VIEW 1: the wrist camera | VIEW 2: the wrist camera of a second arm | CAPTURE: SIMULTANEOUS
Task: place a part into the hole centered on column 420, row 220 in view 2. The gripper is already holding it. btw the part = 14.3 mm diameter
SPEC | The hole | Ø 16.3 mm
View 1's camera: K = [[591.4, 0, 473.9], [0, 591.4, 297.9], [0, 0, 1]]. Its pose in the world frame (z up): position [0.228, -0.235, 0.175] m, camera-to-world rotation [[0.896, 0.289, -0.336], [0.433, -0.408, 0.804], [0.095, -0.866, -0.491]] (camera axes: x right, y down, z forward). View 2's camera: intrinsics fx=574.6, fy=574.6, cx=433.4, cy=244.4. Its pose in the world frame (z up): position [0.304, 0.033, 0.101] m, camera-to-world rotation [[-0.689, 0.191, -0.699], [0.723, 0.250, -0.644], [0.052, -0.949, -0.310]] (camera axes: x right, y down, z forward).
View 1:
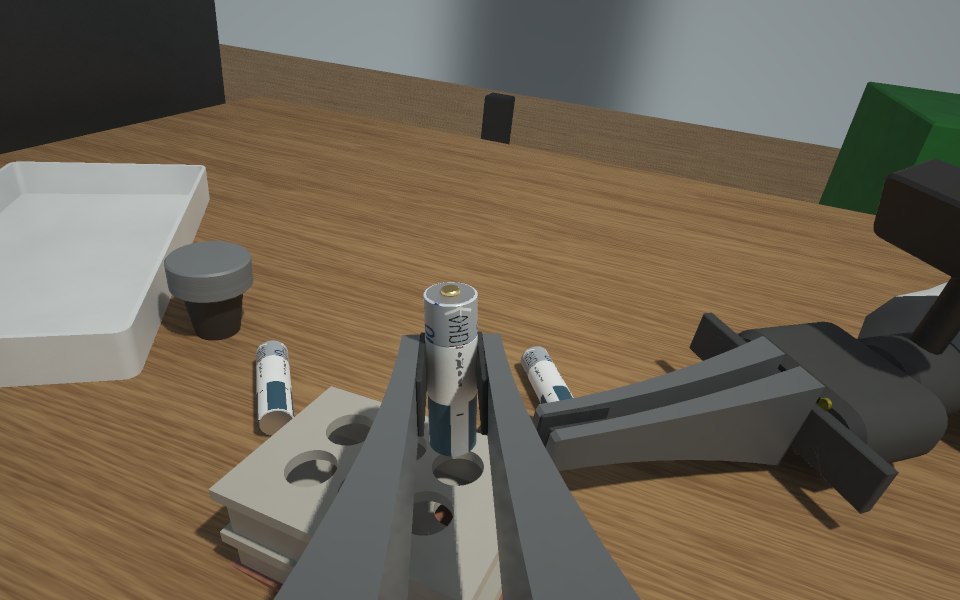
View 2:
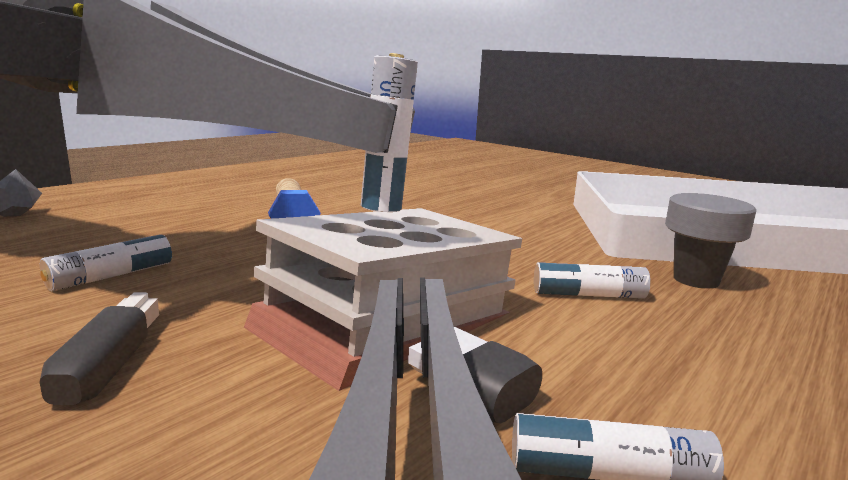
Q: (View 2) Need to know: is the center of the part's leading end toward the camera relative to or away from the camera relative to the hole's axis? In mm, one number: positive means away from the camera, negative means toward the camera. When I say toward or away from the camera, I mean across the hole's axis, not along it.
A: -41.6

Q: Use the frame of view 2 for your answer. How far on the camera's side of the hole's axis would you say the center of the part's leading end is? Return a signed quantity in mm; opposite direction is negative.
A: 41.6

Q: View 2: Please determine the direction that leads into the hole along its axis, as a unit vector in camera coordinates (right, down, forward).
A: [-0.12, 0.96, 0.24]

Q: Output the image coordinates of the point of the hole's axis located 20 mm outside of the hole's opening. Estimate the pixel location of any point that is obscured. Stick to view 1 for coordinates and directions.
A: x=302, y=416

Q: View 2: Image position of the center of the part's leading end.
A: x=381, y=208

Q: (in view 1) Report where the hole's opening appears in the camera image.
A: x=311, y=467

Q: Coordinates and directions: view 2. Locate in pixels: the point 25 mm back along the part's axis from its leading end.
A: x=388, y=135

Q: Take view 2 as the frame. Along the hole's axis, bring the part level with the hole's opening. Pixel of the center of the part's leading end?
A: x=377, y=240

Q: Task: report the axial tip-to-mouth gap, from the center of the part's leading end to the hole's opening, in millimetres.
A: 11.4

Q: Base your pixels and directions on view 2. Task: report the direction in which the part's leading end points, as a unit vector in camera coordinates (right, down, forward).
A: [-0.12, 0.96, 0.24]

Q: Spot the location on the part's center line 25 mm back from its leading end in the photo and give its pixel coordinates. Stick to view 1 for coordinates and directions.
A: x=451, y=371

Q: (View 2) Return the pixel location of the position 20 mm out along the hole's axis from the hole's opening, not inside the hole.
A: x=425, y=174

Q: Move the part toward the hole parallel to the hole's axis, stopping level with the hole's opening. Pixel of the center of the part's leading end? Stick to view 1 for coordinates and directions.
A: x=453, y=469

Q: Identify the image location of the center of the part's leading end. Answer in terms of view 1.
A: x=452, y=441
